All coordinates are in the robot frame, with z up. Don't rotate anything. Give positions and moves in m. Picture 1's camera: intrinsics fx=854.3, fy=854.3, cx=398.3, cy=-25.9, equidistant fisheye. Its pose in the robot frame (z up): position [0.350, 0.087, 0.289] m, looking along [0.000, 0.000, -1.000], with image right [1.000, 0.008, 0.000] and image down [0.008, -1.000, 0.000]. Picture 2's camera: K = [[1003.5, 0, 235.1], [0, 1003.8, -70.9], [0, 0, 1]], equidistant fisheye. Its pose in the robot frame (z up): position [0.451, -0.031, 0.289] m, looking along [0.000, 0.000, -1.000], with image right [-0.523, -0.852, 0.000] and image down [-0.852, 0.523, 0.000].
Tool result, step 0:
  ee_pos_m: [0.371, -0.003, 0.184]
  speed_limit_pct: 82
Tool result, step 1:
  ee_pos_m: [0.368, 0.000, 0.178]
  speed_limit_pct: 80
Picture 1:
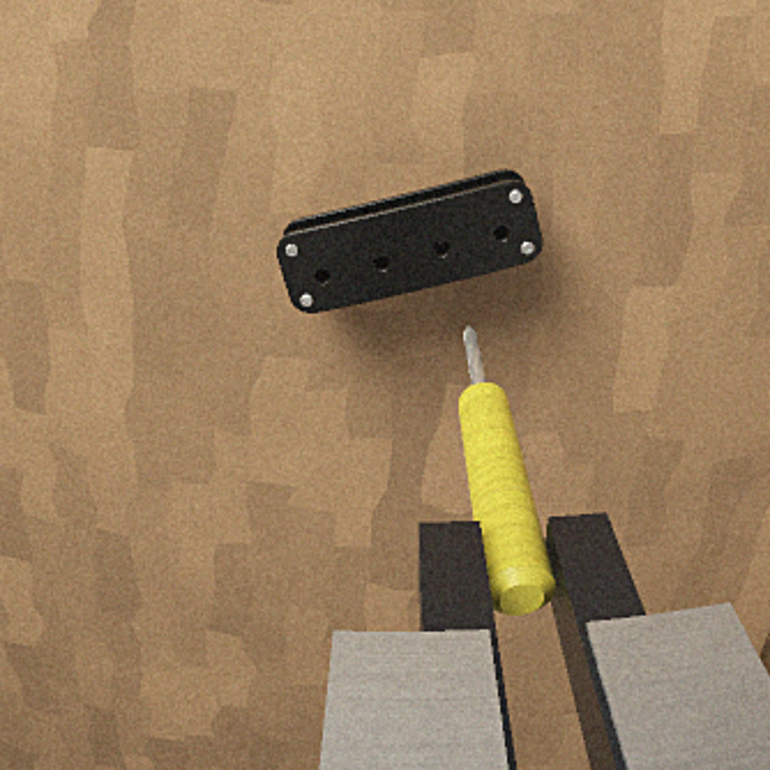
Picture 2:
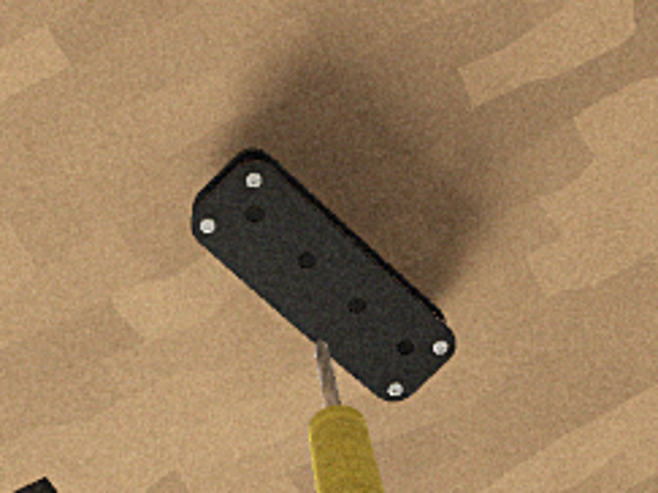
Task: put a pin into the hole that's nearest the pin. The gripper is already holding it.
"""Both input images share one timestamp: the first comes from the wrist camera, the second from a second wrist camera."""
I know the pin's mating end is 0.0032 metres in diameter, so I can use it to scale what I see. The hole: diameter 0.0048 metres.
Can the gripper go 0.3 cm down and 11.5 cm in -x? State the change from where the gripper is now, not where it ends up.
[-0.115, 0.000, -0.003]
